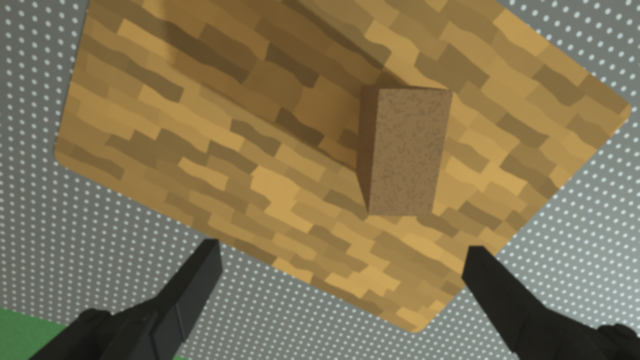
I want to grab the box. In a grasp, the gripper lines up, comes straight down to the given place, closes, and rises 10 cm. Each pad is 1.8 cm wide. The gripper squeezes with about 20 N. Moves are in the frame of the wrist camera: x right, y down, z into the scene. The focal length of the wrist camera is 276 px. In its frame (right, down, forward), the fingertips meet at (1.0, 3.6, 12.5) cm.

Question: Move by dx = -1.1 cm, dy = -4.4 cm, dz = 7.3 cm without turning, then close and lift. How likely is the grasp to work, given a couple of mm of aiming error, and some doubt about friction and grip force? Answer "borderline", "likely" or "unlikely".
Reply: unlikely
